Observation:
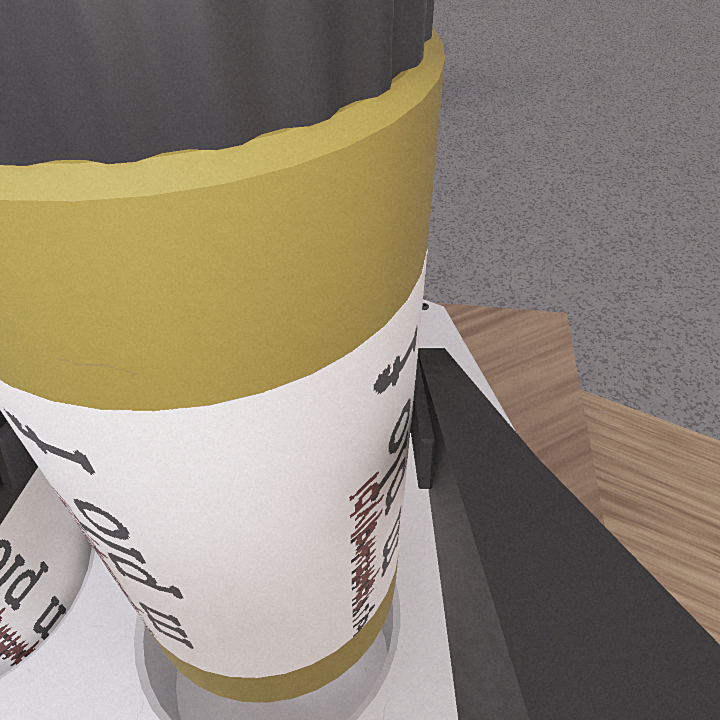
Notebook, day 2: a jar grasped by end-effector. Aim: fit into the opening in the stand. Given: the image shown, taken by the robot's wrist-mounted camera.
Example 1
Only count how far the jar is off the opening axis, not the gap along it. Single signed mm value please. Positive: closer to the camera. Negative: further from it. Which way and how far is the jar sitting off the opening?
-3
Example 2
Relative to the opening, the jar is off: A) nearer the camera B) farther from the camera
B
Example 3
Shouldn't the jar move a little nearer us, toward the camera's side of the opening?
Yes
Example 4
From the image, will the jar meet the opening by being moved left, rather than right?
Yes
